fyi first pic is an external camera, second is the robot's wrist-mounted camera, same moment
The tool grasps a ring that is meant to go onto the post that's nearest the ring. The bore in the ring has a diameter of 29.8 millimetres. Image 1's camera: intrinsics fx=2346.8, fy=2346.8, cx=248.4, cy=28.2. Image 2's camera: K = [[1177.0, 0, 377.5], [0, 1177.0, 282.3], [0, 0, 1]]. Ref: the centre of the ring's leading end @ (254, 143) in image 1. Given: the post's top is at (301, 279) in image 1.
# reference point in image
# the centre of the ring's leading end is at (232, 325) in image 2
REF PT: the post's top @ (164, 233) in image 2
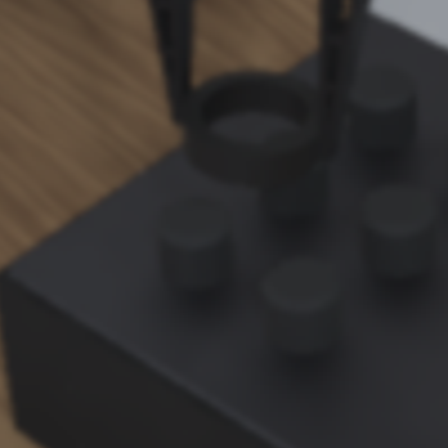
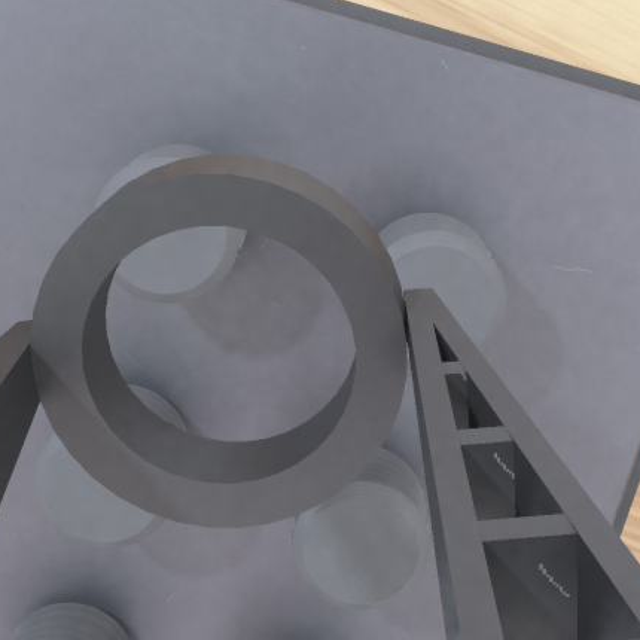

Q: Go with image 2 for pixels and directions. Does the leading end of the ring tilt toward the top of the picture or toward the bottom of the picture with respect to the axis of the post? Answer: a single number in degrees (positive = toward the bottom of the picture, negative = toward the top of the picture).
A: -3.4
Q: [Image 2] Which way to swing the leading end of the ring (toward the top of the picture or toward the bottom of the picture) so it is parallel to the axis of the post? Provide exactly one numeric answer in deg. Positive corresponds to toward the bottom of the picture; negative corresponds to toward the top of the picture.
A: +3.4
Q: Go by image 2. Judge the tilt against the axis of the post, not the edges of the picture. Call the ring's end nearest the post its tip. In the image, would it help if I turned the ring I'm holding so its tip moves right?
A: No
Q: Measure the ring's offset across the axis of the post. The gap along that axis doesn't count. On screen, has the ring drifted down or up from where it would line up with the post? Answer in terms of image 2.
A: Down
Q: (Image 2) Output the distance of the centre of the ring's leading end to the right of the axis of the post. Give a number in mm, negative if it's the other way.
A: +14.4
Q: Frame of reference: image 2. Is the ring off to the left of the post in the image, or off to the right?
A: It's off to the right.
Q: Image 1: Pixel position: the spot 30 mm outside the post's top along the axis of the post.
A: (297, 199)
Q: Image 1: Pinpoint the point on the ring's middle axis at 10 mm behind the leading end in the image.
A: (254, 114)
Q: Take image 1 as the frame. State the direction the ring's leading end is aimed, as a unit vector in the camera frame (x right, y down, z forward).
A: [-0.01, 0.83, 0.55]
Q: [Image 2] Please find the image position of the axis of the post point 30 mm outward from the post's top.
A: (128, 278)
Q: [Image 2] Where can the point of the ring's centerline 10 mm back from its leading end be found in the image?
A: (220, 355)
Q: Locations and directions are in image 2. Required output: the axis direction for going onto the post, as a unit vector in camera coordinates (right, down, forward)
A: [-0.03, -0.23, 0.97]
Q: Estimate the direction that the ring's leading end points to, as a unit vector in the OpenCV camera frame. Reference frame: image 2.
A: [0.01, -0.29, 0.96]
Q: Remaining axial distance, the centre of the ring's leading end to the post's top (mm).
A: 43.4 mm
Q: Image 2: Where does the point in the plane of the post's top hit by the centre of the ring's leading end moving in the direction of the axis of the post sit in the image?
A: (259, 249)
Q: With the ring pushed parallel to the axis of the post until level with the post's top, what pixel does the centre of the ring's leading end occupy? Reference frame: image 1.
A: (261, 260)
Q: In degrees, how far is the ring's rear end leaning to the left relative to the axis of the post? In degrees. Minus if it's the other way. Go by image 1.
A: -3.4
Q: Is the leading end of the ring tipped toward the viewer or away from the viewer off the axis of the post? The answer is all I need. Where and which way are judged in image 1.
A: toward
